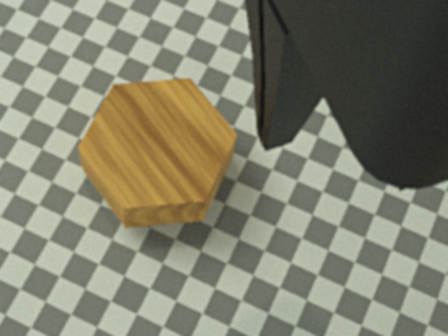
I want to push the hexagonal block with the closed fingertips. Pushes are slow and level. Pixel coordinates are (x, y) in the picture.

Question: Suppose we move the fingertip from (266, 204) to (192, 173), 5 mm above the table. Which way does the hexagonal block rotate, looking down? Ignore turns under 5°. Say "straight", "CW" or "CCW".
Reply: straight
